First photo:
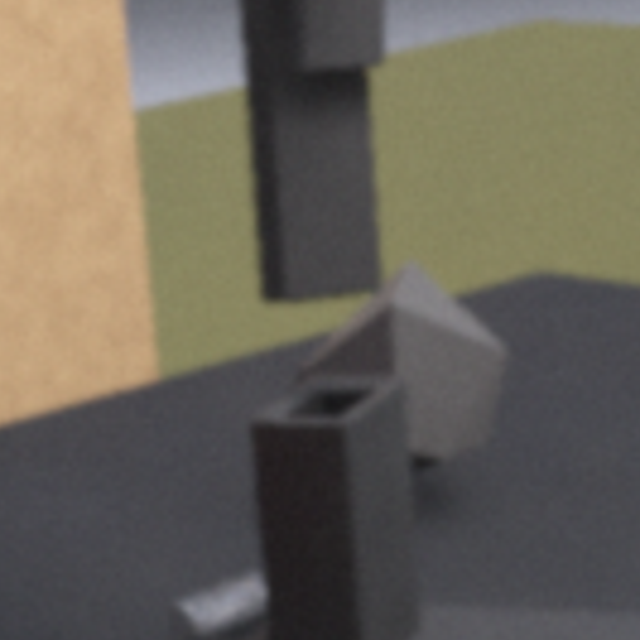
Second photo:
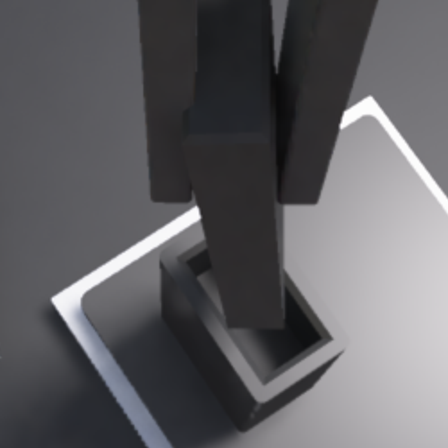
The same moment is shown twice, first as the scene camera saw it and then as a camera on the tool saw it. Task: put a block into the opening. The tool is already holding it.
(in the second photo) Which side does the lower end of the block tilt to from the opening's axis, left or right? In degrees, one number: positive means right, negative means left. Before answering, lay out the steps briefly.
Lower end at [256, 265]
50 mm back along its center line: [238, 137]
If it were straight, that would be at [286, 168]
The difference has a component of 46.7 px left
At about 7.77 px/mm, that's 46.7 / 7.77 = 6.0 mm
Its top leans asin(6.0 / 50) = 7° that way, so its lower end points right
Answer: 7
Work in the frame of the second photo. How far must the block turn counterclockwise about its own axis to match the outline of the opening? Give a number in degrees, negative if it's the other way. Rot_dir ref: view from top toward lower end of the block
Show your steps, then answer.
Across its lower end, its midline runs from [233, 265] to [279, 265]
Matched to the opening, that would run from [237, 278] to [275, 253]
So it's rolled about 35° clockwise
Answer: 35
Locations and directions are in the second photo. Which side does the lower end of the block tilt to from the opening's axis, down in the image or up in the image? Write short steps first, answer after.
Lower end at [256, 265]
50 mm back along its center line: [238, 137]
If it were straight, that would be at [286, 168]
The difference has a component of 32.7 px up in the image
At about 7.38 px/mm, that's 32.7 / 7.38 = 4.4 mm
Its top leans asin(4.4 / 50) = 5° that way, so its lower end points down in the image
Answer: Down
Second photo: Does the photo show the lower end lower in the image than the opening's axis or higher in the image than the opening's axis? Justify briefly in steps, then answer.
Lower end at [256, 265], opening at [254, 298]
Gap along the axis ≈ 20.3 mm
Pushed straight in, it lands at [248, 292]
Its miss has a component of 6.0 px up in the image
Scale that way ≈ 5.18 px/mm
Offset = 6.0 / 5.18 = 1.2 mm
Answer: Higher
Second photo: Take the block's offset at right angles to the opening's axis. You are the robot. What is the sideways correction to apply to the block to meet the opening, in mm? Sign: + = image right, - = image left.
+1.1 mm
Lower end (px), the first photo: [322, 298]
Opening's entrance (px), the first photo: [328, 399]
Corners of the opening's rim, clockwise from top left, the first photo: [273, 416], [321, 382], [382, 382], [335, 417]
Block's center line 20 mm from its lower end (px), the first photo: [315, 196]
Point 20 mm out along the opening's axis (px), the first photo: [321, 301]
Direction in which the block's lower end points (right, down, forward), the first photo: [0.09, 0.98, 0.20]
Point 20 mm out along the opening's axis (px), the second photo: [262, 272]
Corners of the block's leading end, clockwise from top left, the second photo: [234, 208], [278, 207], [279, 325], [233, 325]
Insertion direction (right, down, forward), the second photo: [-0.02, 0.21, 0.98]
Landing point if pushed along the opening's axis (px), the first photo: [329, 397]
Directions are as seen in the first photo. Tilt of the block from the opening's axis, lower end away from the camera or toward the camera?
Toward
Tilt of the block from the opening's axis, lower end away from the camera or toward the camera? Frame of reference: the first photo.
Toward
